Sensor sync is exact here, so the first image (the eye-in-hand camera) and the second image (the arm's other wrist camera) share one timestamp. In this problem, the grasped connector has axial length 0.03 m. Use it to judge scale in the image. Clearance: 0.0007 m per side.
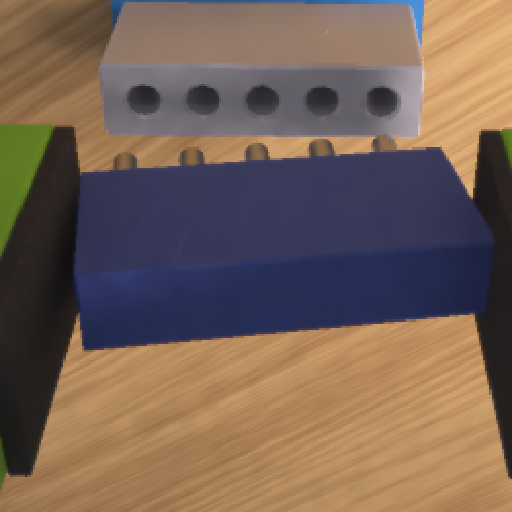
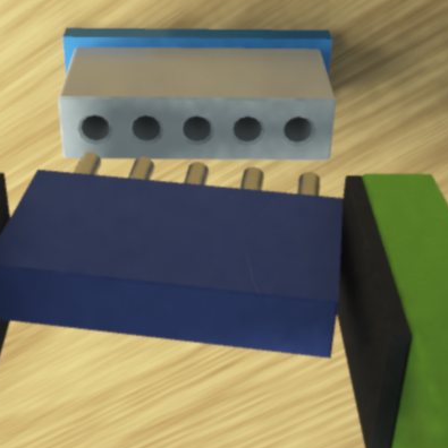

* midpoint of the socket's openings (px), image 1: (262, 102)
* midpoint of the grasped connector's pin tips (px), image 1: (256, 154)
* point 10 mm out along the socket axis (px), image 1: (259, 140)
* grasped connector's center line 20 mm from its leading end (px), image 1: (277, 241)
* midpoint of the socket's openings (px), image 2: (196, 130)
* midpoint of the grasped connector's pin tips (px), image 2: (198, 170)
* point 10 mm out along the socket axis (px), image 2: (196, 161)
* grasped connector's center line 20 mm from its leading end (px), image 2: (173, 257)
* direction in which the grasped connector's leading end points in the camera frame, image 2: [0.16, -0.58, 0.80]
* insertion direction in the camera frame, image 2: [0.00, -0.53, 0.85]
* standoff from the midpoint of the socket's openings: 13.0 mm
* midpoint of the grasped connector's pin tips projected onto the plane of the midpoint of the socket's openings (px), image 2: (198, 129)
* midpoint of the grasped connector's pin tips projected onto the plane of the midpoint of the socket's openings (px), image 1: (260, 103)

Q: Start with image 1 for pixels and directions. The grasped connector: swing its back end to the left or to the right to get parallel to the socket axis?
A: left

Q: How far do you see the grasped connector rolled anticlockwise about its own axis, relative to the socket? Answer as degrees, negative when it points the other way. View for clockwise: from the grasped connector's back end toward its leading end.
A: 0

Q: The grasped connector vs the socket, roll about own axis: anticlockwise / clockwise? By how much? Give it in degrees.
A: 0°

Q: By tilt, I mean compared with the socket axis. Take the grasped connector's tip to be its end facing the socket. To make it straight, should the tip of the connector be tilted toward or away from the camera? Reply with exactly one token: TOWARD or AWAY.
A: TOWARD

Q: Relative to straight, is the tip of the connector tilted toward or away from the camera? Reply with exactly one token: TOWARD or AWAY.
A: AWAY
